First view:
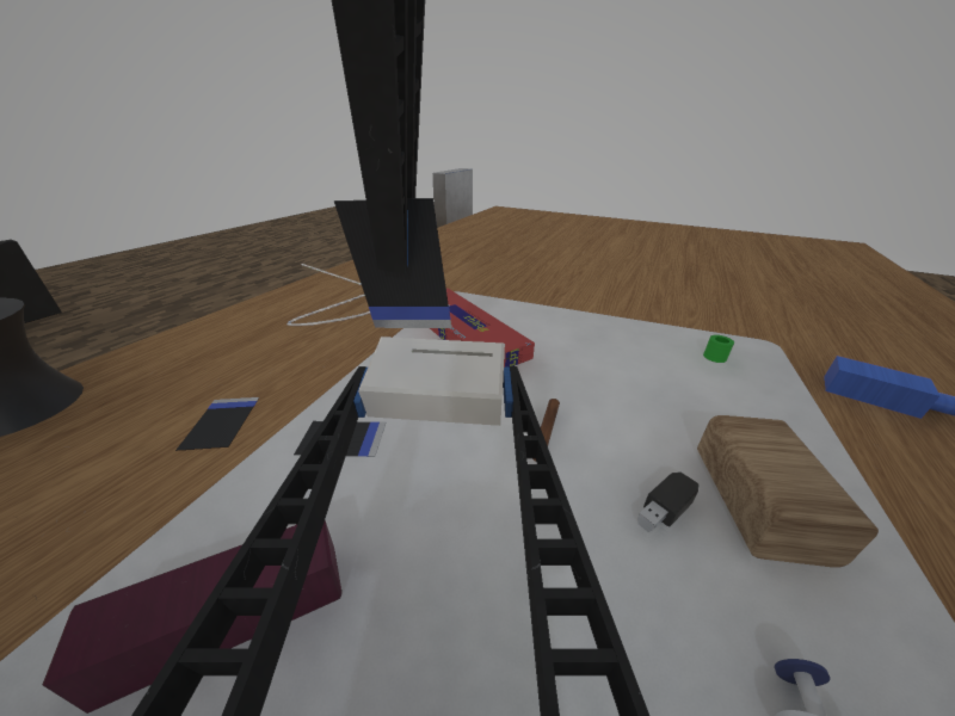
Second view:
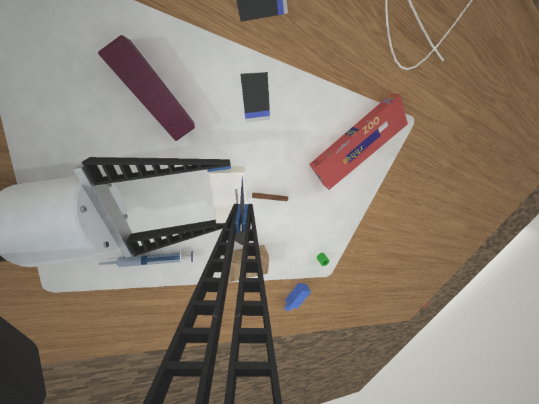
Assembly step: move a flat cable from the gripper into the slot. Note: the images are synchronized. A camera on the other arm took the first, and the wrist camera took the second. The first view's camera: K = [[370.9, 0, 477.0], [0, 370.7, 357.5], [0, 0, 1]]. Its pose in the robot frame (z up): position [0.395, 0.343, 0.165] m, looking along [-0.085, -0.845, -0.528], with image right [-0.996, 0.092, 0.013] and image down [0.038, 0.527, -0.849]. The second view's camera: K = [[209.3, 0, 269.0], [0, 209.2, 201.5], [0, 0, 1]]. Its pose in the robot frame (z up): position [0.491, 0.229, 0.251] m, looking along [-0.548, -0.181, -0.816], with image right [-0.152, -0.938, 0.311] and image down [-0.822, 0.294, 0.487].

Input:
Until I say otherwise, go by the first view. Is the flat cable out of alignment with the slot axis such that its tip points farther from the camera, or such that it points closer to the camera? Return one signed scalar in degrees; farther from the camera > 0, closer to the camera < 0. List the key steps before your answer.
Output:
If it were straight, the flat cable would be seen about 52° from end-on
It's seen about 52° from end-on
Its back end leans 52 - 52 = 0°
=> 0
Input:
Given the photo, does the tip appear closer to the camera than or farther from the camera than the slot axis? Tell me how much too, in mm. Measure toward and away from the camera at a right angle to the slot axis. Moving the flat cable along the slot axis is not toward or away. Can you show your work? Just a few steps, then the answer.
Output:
The first view: tip at (413, 327), slot at (451, 352)
The second view: tip at (243, 192), slot at (237, 204)
Let g be the gap along the axis, d the offset away from the first view's camera, and s the offset to the right in the first view
s ≈ -13.3 mm
In the first view it looks 10.5 mm out along the axis: 0.73 g + 0.68 d + 0.04 s = 10.5
In the second view it looks 4.4 mm across the axis (right is positive): 0.94 d + 0.35 s = 4.4
Solving: g = 6.1 mm, d = 9.6 mm
=> farther, 9.6 mm
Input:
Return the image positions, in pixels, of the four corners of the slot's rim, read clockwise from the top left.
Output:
(412, 348), (492, 352), (492, 356), (411, 351)
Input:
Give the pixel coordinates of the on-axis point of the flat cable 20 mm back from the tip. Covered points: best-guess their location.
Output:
(402, 282)
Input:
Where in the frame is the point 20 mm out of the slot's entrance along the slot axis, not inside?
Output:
(448, 309)
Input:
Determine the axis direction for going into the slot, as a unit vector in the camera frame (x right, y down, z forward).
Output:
[0.01, 0.72, 0.69]
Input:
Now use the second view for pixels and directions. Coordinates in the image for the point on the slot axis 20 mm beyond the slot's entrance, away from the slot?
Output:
(236, 217)
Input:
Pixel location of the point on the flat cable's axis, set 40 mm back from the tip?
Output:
(242, 218)
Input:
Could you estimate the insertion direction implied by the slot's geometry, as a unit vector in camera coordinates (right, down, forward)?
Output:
[-0.11, -0.50, 0.86]
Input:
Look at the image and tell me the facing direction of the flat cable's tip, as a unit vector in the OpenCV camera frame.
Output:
[-0.09, -0.46, 0.88]
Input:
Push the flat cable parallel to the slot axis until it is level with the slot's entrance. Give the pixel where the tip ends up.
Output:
(243, 189)
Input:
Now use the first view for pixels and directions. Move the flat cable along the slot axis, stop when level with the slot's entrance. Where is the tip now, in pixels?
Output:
(415, 339)
